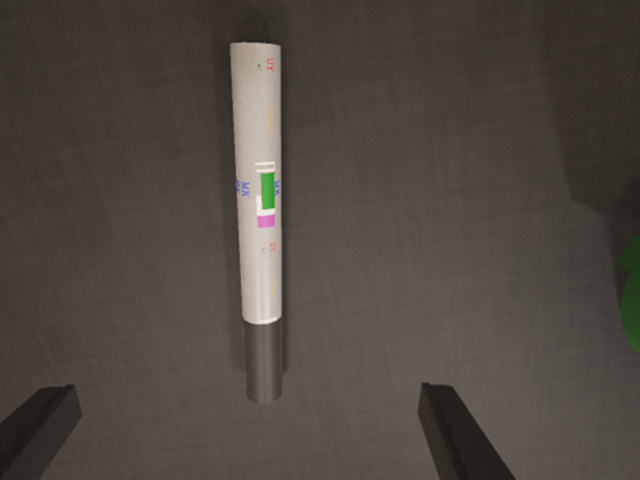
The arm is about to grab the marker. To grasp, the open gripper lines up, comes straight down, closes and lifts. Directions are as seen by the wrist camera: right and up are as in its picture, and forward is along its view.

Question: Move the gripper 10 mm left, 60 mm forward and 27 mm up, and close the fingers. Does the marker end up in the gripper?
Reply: No
